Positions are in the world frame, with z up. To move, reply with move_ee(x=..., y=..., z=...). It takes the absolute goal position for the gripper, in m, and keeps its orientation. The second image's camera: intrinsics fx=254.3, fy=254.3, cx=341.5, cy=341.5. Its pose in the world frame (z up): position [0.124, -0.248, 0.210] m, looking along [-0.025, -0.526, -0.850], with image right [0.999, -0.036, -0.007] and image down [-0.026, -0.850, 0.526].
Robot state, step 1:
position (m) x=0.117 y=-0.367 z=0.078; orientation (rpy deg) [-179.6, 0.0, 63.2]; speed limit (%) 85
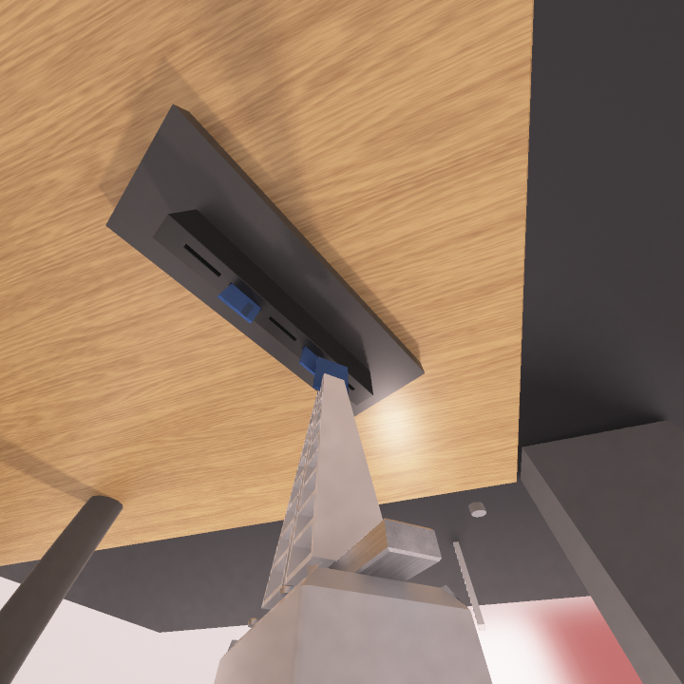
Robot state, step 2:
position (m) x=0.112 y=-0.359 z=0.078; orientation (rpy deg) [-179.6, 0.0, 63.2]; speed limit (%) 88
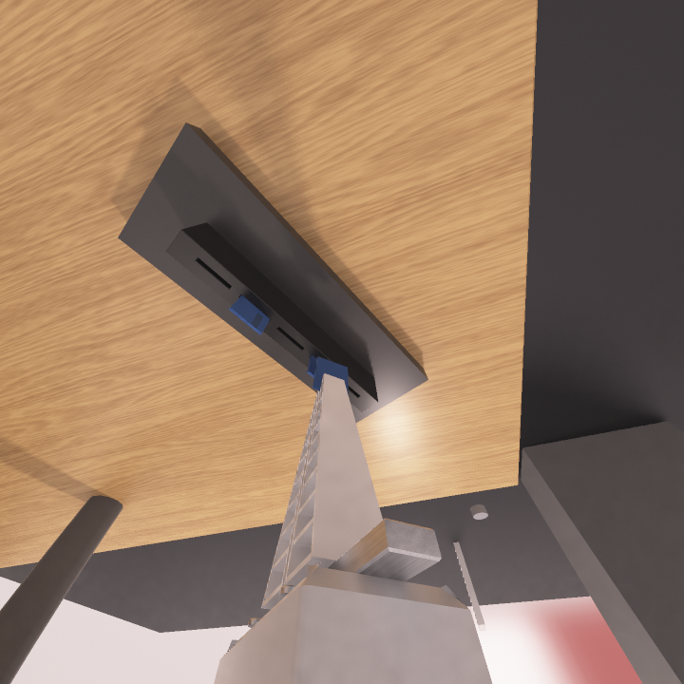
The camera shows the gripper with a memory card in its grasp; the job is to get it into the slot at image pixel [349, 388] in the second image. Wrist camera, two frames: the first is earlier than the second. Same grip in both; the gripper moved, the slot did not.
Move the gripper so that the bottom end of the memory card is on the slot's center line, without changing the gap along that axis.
move_ee(x=0.124, y=-0.392, z=0.078)

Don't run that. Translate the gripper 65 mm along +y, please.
move_ee(x=0.112, y=-0.294, z=0.078)

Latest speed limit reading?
88%
